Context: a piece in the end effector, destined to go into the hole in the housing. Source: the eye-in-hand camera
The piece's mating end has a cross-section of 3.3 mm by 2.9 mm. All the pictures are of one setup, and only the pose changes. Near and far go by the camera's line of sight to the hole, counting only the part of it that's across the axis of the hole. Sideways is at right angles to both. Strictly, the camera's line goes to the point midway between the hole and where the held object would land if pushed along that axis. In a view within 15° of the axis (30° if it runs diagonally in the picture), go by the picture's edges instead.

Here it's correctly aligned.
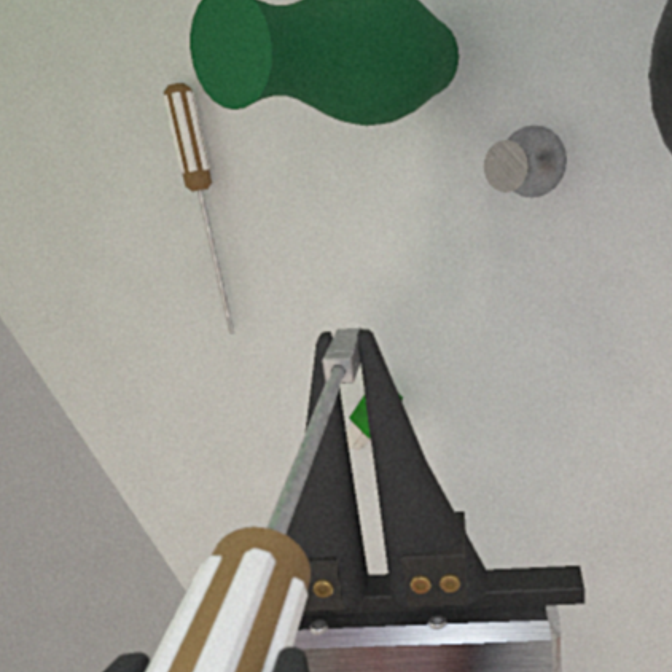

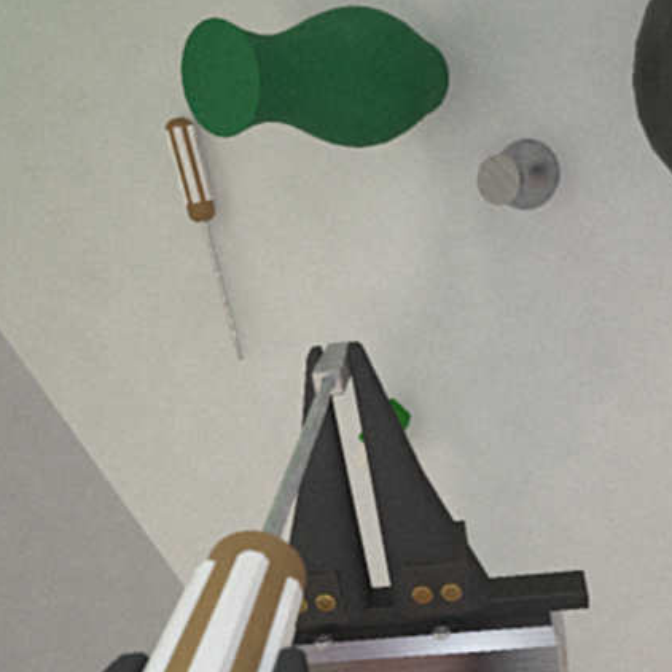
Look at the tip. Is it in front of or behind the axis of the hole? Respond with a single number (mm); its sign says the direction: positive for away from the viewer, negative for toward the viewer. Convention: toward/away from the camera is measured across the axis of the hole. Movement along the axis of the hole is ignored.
0.0

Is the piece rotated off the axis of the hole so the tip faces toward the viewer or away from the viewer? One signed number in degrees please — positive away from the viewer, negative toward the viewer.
1

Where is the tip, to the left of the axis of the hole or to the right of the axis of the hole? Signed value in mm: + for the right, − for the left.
0.0
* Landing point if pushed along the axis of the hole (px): (327, 383)

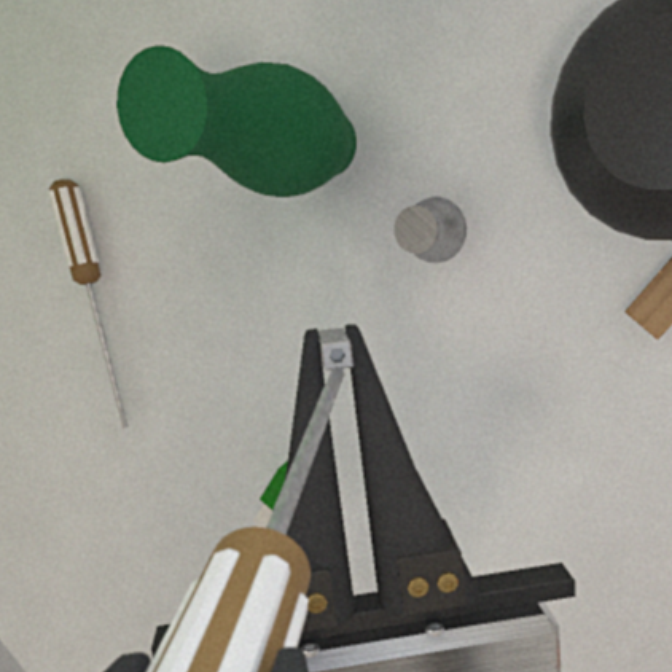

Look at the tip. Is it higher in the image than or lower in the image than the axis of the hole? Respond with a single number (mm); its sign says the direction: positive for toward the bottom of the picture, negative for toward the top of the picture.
3.8

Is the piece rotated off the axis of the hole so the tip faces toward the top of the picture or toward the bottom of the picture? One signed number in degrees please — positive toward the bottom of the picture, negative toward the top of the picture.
-10

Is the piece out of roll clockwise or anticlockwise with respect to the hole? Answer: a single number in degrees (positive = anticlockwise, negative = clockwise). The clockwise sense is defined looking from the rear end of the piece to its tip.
-20

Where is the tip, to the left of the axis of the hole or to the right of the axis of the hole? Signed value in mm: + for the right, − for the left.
0.0
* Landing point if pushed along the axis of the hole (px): (337, 371)

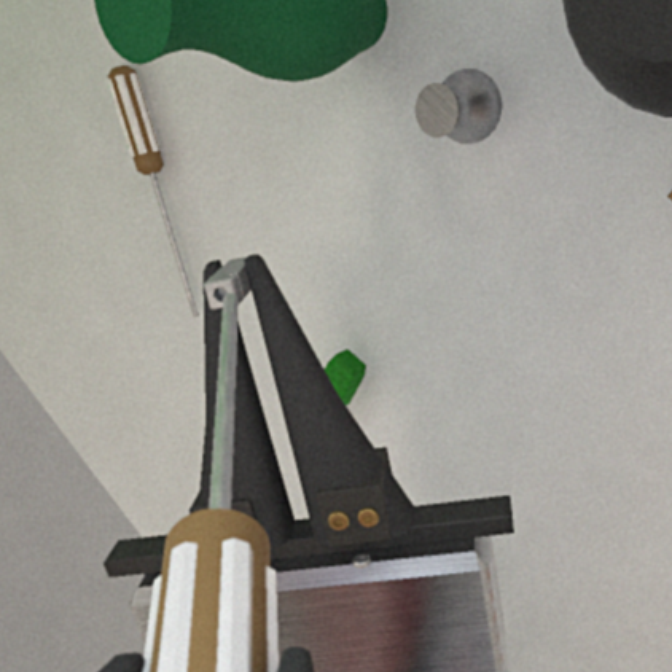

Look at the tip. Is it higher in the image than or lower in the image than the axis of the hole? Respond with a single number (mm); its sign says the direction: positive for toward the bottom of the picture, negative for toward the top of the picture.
-0.4

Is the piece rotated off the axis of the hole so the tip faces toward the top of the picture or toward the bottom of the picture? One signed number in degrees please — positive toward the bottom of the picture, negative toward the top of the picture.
-10

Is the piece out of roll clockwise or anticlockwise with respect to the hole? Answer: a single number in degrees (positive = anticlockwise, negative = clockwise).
-18

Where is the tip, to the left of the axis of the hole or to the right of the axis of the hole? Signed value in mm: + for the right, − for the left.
3.4
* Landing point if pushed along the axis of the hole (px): (235, 293)

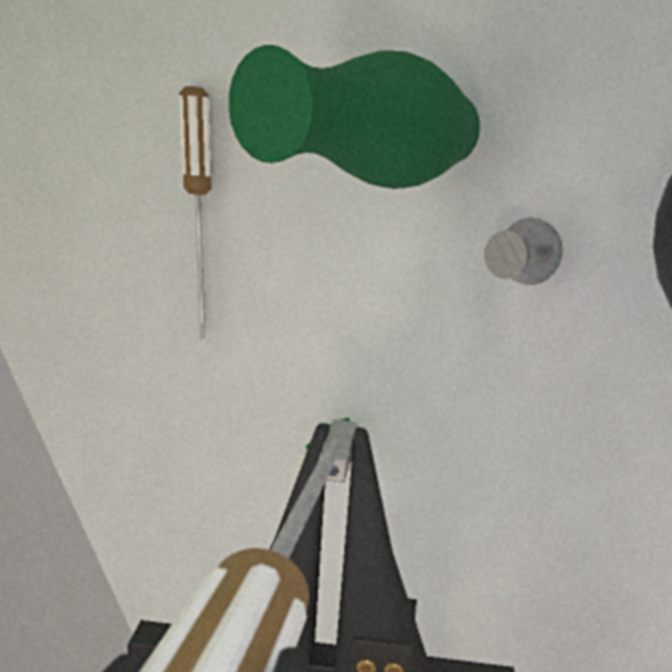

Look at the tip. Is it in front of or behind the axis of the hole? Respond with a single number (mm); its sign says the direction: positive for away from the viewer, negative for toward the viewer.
-7.3

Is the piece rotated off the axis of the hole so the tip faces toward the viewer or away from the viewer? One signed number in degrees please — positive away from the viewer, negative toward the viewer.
10
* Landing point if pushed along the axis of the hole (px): (335, 444)
